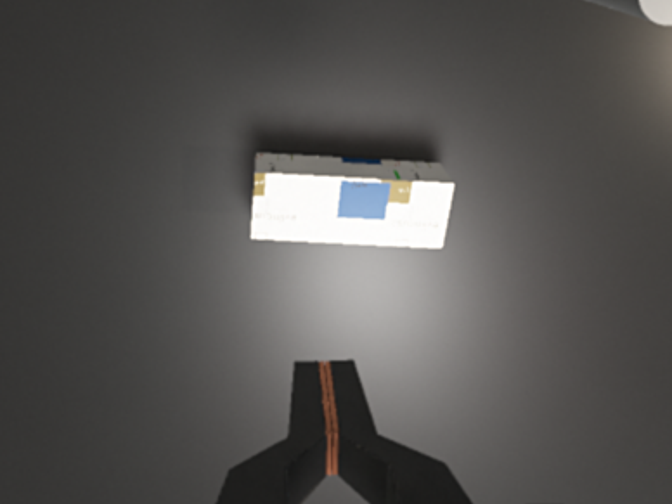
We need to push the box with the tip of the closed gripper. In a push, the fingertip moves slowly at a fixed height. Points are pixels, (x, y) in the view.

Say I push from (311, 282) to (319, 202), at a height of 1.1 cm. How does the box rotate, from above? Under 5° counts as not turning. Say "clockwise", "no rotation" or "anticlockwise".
clockwise
